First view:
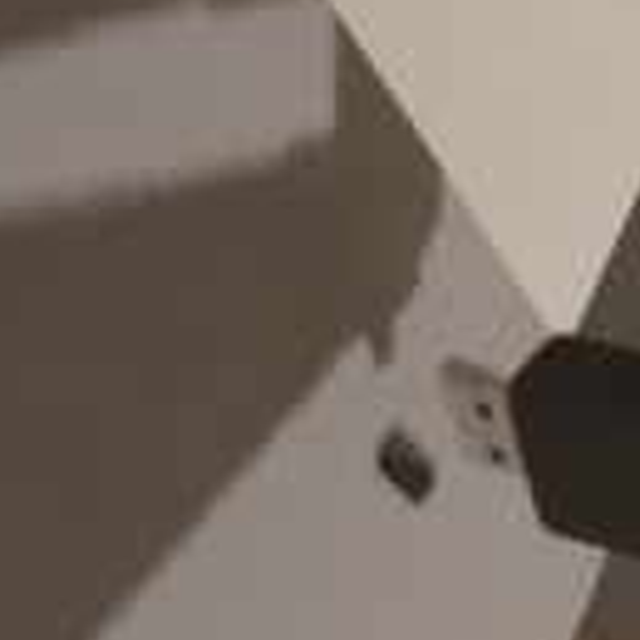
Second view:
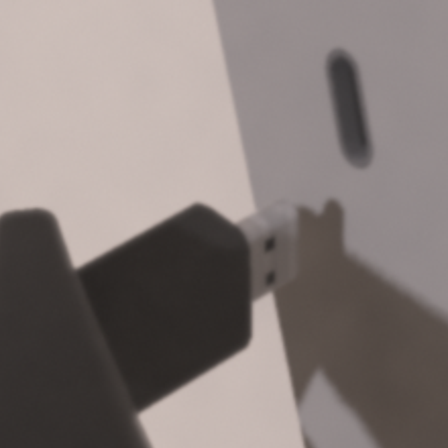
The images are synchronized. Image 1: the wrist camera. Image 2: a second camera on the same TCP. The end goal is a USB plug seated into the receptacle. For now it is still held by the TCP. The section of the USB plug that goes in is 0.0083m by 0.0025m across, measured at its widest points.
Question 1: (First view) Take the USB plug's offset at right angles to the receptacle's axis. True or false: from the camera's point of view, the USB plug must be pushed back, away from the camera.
True
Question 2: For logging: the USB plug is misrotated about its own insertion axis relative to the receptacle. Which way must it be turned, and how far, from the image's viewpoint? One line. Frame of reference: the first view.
counterclockwise 26 degrees
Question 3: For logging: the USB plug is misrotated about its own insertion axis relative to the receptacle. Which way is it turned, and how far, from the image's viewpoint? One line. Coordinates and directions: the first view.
clockwise 26 degrees
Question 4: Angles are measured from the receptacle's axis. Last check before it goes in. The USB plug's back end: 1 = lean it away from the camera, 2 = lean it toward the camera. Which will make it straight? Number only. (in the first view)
1
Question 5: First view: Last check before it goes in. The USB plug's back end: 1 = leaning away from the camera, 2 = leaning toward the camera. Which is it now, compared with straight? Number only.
2
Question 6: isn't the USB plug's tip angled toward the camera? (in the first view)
no
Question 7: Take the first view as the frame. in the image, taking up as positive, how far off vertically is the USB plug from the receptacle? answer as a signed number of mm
+4.7 mm
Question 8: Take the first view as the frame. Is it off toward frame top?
Yes
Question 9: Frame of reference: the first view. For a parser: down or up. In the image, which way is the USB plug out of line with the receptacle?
up
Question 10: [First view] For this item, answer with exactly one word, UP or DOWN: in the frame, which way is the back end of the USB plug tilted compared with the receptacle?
UP
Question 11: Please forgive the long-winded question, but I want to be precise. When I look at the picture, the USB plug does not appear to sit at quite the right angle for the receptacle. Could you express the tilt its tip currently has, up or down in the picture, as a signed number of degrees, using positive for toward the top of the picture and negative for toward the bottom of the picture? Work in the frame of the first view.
-2°
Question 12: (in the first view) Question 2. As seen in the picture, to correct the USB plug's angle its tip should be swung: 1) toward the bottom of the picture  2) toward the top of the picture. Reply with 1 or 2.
2
